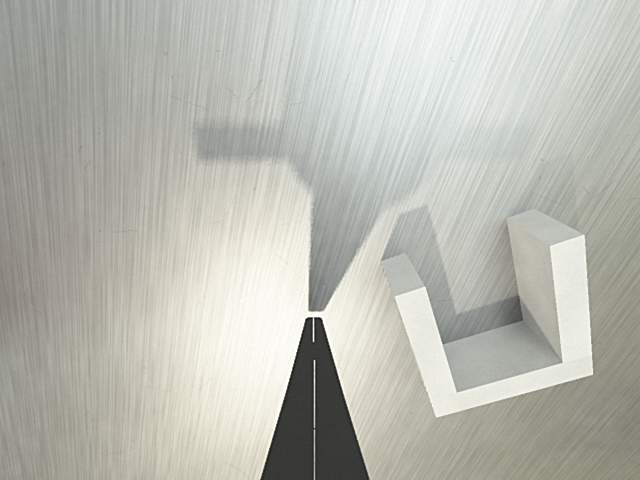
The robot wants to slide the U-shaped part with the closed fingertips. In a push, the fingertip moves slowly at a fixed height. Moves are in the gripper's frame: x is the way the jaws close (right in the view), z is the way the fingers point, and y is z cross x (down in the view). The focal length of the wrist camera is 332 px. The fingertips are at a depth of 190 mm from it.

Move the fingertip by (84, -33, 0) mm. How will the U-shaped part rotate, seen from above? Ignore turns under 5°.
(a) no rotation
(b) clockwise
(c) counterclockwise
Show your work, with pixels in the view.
The push goes from (313, 320) to (470, 268).
In the view, it goes mostly right.
The center of mass is at (486, 328). Projected to the push's height, it's at (477, 315).
The push's line passes above the center of mass.
Pushing right, above the center of mass, turns it clockwise.
Answer: b
